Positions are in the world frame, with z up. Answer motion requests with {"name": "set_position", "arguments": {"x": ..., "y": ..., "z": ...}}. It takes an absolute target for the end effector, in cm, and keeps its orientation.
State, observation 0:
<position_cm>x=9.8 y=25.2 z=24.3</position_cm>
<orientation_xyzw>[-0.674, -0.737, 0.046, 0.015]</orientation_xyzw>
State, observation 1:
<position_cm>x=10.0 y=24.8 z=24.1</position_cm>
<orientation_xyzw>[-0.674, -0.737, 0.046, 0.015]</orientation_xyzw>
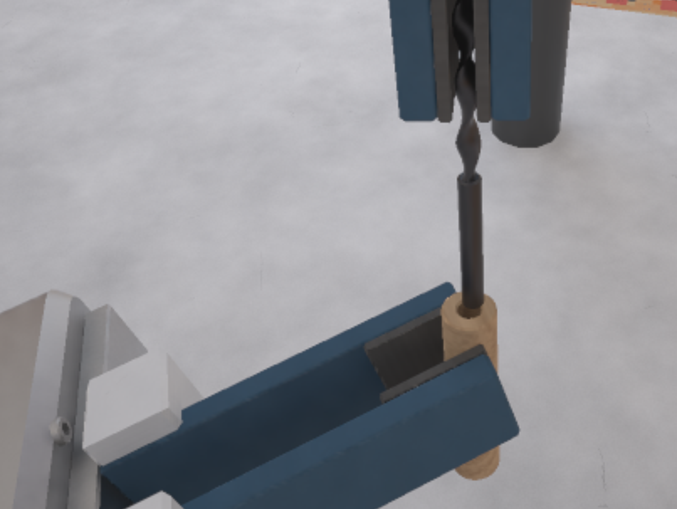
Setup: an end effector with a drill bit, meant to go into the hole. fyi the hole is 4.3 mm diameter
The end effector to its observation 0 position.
{"name": "set_position", "arguments": {"x": 9.8, "y": 25.2, "z": 24.3}}
